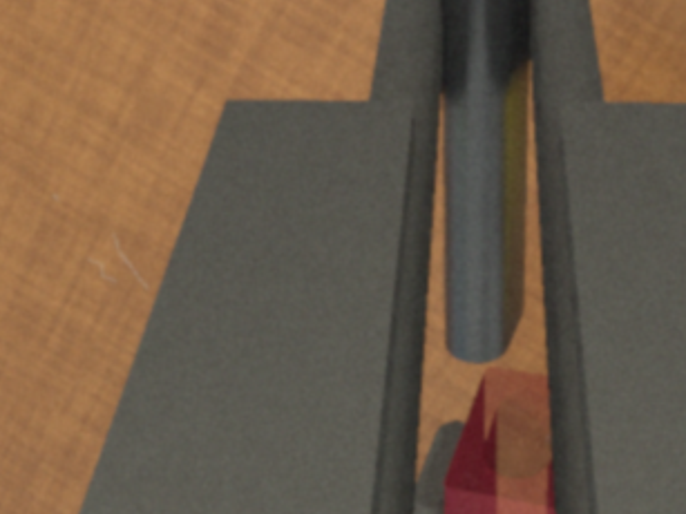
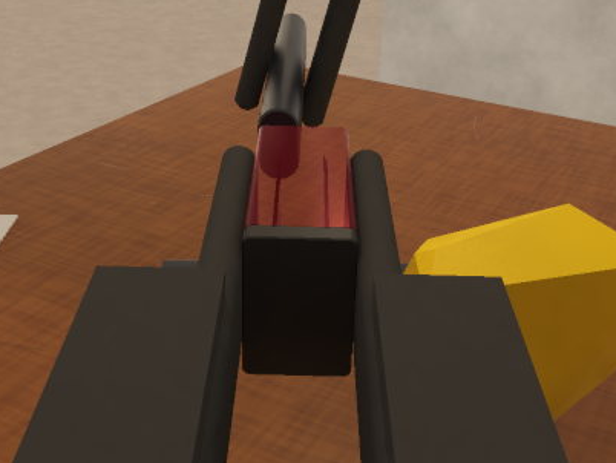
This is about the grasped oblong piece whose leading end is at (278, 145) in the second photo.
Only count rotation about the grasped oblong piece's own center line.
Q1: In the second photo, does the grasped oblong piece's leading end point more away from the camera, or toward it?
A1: toward
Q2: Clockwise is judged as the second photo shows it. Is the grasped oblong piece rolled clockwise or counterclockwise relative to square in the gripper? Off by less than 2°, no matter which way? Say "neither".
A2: counterclockwise
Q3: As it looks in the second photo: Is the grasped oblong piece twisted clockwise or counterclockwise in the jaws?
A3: counterclockwise
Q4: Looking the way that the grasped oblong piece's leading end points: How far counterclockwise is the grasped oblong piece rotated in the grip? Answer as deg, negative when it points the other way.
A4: -16
